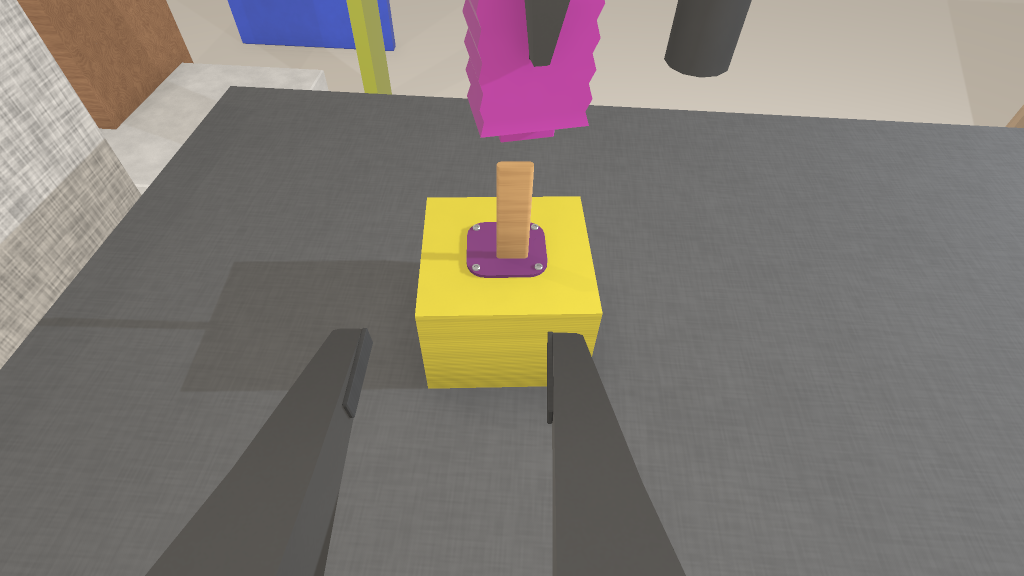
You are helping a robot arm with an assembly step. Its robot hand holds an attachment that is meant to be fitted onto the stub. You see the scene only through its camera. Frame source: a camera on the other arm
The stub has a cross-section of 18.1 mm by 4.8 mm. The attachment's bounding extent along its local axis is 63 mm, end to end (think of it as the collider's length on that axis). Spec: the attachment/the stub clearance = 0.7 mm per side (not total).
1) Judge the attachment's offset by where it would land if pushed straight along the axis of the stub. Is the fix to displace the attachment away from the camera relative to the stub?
Yes

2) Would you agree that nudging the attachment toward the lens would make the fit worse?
Yes

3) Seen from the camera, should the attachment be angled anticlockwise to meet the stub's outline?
No

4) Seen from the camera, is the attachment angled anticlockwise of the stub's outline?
Yes

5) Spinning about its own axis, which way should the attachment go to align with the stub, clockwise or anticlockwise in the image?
It should go clockwise.

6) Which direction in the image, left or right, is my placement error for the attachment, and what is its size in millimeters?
Right, 3.7 mm

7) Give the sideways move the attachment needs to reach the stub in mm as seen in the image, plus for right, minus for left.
-3.7 mm
